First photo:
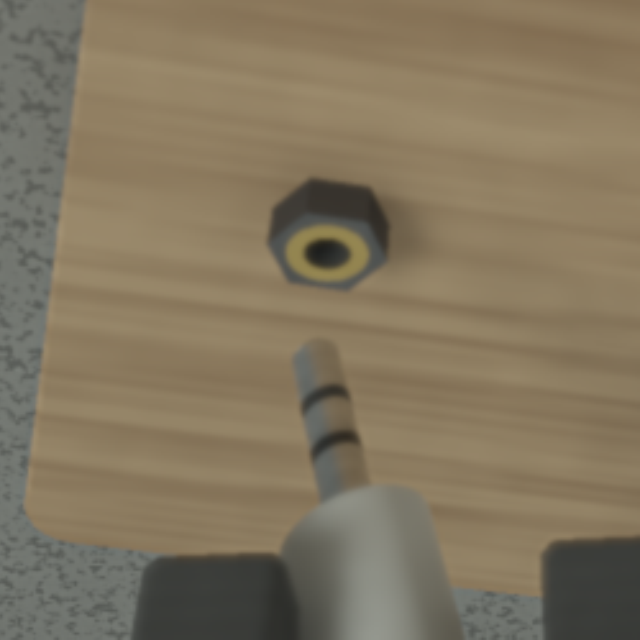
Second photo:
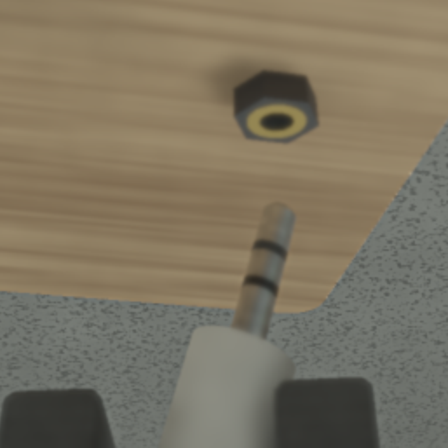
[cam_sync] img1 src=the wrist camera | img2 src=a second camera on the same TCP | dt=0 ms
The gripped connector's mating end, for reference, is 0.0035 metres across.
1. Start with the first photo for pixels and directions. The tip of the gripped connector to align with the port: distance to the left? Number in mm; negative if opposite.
-0.2

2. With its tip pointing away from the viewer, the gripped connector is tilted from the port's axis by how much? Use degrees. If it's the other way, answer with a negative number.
3

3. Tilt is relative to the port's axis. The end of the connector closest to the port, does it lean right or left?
It leans left.

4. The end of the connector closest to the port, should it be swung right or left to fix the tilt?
It should be swung right.

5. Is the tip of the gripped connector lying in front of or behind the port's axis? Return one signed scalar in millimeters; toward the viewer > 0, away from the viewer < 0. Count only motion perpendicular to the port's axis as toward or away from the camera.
1.2

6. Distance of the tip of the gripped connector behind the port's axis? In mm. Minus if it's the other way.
-1.2
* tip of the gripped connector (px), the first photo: (313, 350)
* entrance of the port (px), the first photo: (327, 253)
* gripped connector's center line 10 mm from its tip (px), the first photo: (342, 478)
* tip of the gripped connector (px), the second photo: (281, 208)
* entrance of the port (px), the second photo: (276, 121)
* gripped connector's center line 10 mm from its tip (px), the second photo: (255, 307)
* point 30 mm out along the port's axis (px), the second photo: (293, 440)
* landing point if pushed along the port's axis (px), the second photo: (276, 127)
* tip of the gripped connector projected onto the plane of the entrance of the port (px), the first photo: (325, 243)
